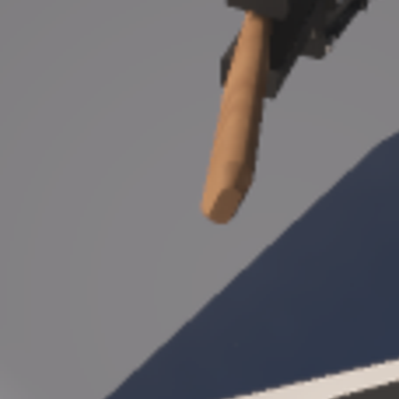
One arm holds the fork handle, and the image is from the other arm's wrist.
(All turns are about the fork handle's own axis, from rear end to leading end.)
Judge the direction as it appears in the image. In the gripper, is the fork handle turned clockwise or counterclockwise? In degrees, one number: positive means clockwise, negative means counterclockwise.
17
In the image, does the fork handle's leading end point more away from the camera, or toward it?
Toward
